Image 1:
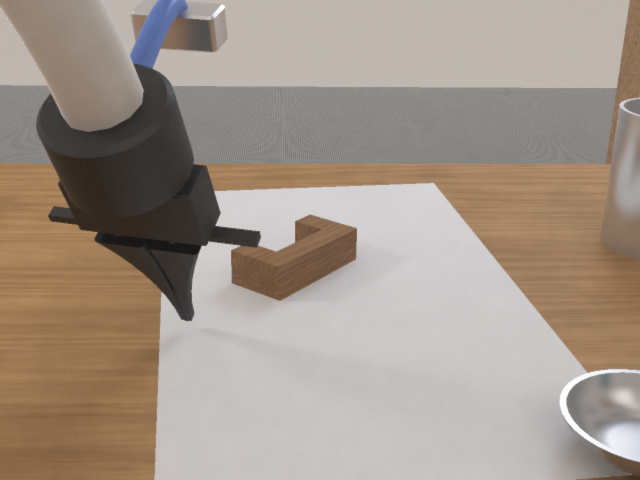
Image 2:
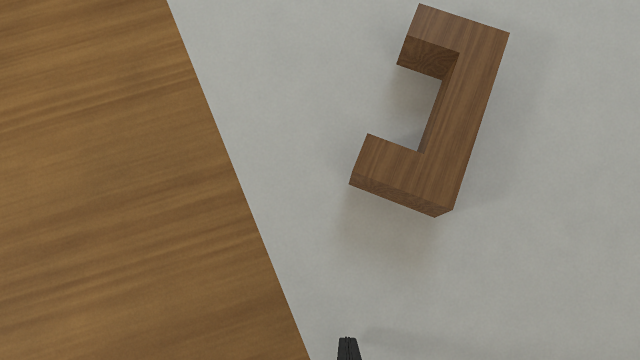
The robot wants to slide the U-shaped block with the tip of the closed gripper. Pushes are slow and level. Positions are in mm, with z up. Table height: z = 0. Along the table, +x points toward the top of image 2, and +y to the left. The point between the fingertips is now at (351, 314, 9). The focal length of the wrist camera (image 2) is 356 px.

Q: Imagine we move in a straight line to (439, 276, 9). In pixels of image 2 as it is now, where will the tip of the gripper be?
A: (420, 151)

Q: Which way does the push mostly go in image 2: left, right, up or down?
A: up

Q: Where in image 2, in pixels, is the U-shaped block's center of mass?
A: (436, 114)

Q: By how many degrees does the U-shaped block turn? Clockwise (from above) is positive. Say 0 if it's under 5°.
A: 0
